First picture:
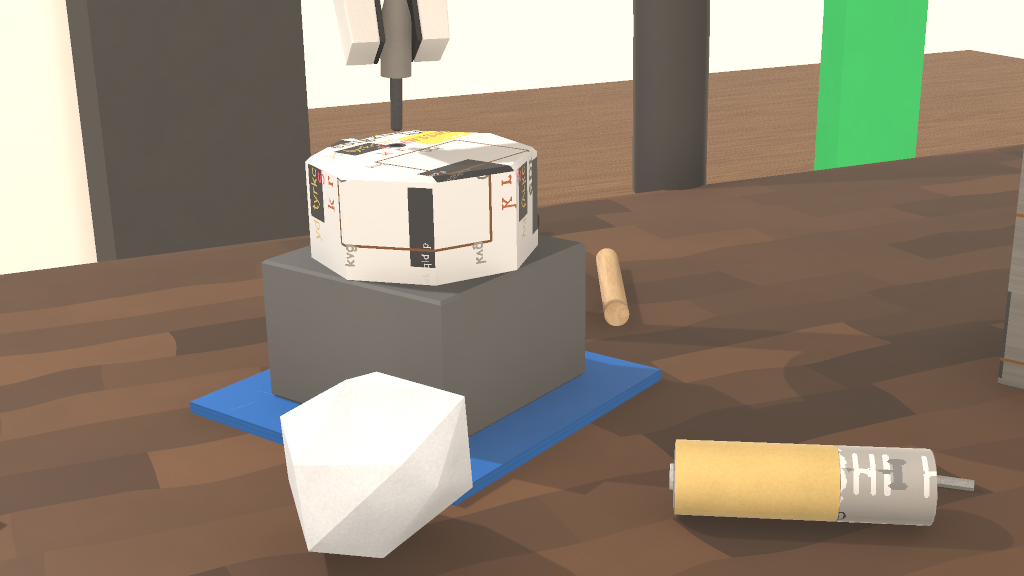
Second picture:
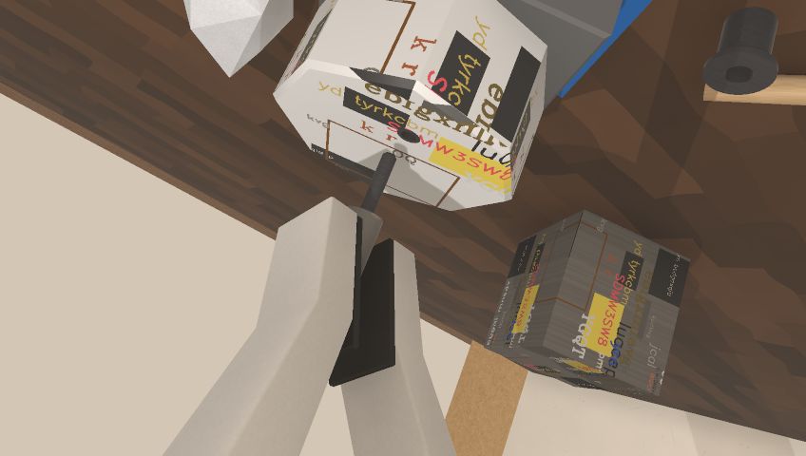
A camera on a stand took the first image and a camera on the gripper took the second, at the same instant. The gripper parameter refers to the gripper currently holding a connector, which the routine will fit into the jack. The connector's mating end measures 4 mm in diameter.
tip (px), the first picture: (396, 130)
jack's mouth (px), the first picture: (396, 145)
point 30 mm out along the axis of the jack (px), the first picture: (392, 55)
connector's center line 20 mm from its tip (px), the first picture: (396, 69)
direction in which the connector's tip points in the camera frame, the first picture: [-0.02, 0.95, 0.32]
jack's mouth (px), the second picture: (408, 136)
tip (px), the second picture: (390, 154)
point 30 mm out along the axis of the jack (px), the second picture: (365, 236)
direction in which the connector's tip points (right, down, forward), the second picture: [0.36, -0.90, 0.26]
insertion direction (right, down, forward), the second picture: [0.37, -0.88, 0.29]
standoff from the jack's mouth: 5.9 mm
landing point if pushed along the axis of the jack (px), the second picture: (398, 136)
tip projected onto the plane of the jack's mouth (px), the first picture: (397, 147)

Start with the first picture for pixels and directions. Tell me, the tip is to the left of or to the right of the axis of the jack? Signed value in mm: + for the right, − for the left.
+0.4

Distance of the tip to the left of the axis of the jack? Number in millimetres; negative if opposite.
-0.4

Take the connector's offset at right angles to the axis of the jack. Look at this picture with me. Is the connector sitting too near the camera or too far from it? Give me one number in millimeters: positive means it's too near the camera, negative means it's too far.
+3.7 mm

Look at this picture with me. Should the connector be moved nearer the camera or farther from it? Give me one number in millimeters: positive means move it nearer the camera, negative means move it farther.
-3.7 mm
